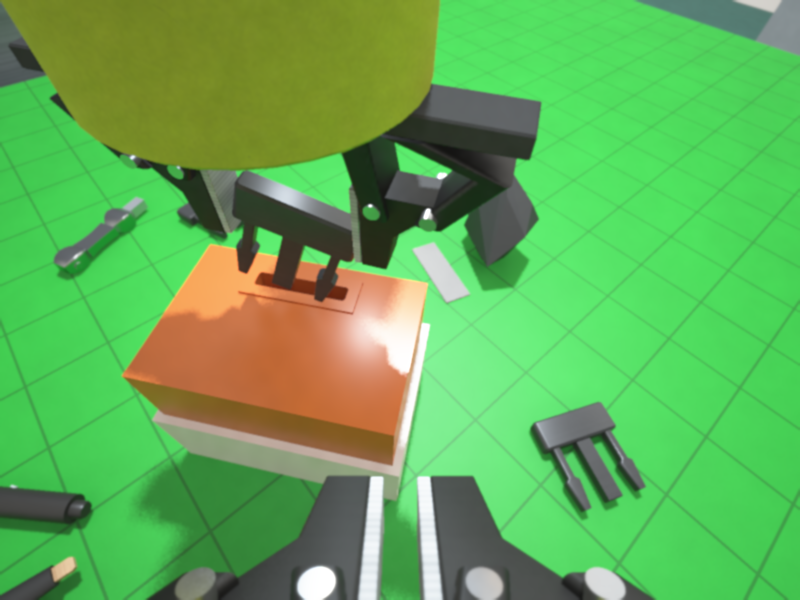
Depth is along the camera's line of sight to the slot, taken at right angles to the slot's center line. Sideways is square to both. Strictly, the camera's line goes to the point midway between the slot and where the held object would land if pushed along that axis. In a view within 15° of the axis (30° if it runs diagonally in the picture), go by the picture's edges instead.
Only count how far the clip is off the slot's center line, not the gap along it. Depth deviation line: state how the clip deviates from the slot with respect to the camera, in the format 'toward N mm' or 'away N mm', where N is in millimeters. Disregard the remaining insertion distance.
toward 2 mm
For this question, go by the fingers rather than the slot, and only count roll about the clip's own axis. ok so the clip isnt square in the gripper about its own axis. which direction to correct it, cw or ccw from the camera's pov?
cw
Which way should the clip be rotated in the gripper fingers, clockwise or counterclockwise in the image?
Clockwise
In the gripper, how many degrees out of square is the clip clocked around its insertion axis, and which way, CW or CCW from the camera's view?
5° CCW
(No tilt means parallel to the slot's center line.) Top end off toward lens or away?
toward
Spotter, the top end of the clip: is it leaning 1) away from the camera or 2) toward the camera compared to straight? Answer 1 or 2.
2
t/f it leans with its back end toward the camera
true
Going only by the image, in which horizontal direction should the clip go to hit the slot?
Rightward
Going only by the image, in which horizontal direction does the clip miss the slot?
Leftward
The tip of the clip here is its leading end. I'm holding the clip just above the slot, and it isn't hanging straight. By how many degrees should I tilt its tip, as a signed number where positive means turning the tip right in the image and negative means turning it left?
17°
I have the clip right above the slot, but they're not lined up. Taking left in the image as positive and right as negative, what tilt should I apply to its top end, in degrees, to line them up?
17°
